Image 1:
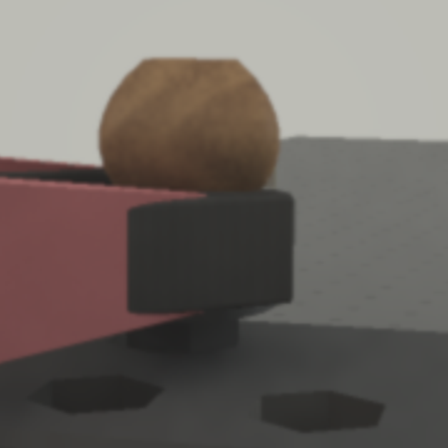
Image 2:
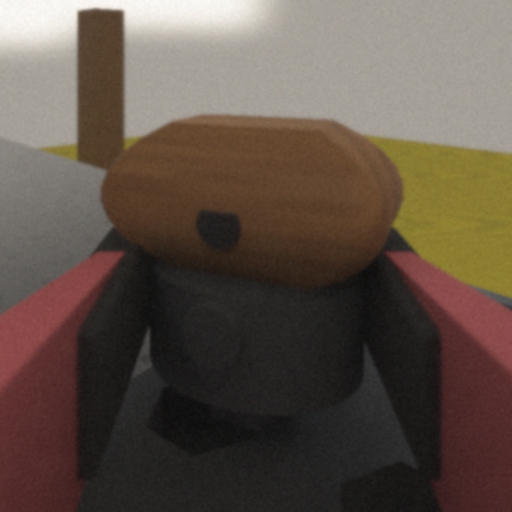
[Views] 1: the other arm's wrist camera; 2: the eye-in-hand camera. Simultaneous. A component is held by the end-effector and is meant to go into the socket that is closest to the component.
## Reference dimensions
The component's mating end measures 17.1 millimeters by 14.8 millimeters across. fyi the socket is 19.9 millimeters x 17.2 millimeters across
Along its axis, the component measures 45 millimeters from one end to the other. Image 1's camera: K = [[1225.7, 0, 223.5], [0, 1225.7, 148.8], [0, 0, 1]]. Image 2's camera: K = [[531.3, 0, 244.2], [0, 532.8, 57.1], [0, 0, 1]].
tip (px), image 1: (191, 340)
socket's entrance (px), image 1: (166, 337)
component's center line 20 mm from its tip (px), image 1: (192, 216)
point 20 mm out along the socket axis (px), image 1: (166, 218)
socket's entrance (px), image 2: (206, 410)
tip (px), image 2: (253, 397)
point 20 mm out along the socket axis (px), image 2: (206, 285)
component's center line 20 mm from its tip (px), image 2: (253, 274)
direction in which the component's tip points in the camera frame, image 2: [0.00, 1.00, 0.00]
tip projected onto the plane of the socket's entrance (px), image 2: (253, 404)
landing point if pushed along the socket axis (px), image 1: (191, 347)
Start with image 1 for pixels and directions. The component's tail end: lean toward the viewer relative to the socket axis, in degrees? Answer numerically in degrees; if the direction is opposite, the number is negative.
0.0
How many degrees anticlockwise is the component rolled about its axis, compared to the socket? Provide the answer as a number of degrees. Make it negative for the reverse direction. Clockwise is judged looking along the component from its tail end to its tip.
14.4
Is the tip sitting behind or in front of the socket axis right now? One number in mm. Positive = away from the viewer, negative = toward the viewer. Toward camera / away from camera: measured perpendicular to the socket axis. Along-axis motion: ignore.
-6.5
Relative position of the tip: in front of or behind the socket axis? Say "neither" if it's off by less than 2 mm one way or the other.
in front
